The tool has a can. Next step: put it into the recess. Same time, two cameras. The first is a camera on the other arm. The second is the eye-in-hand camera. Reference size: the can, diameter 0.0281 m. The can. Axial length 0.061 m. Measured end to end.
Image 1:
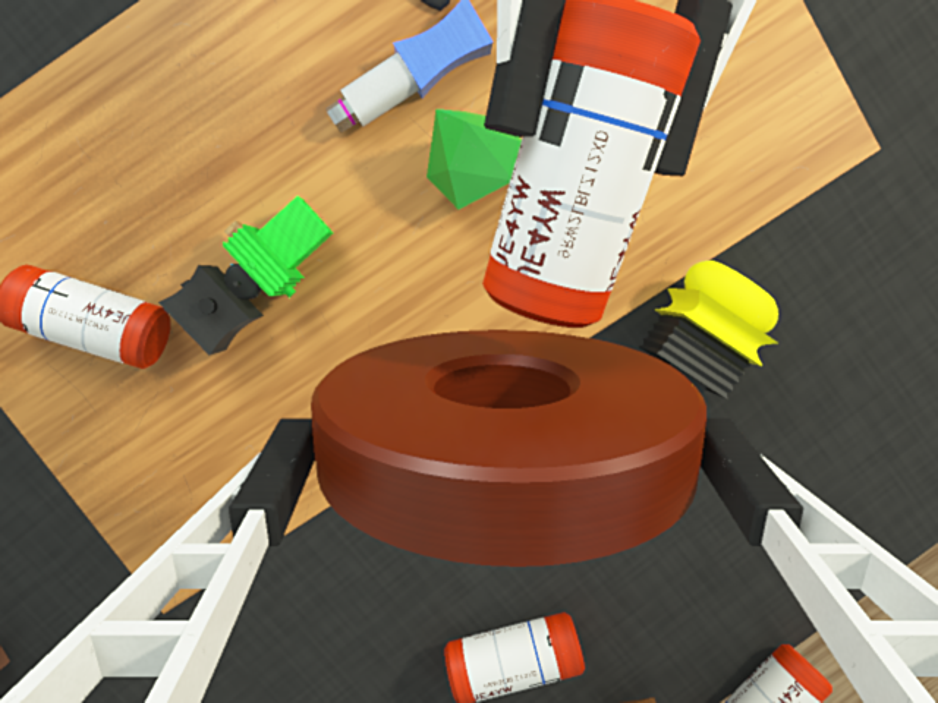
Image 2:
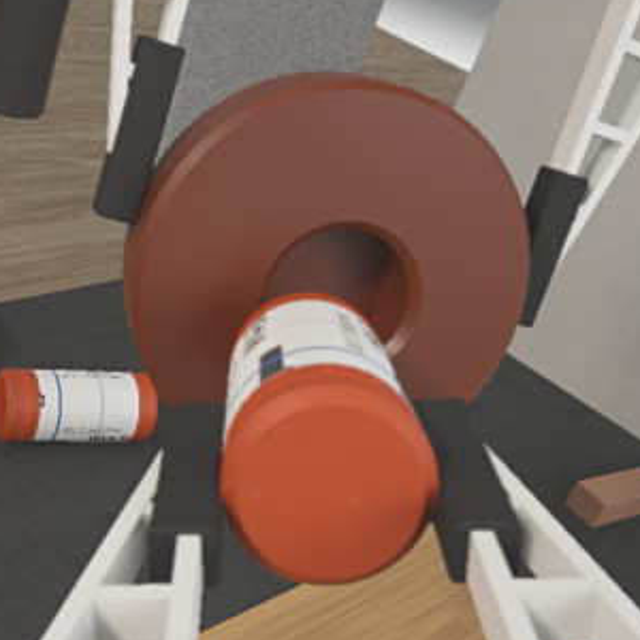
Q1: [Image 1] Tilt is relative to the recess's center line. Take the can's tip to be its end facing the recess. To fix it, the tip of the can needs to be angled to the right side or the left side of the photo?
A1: It needs to be angled to the right side.
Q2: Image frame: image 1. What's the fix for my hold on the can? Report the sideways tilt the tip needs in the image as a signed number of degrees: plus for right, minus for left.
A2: 15°
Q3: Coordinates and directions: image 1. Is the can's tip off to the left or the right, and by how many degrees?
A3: The left, 15°
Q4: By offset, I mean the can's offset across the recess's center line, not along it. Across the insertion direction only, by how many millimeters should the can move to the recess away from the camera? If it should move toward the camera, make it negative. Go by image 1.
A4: -10 mm
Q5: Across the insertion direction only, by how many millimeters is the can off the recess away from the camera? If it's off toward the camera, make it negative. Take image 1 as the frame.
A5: +10 mm
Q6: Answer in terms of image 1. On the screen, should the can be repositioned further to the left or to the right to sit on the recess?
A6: It should be repositioned further to the left.
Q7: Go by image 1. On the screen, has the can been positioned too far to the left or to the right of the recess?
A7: It has been positioned too far to the right.
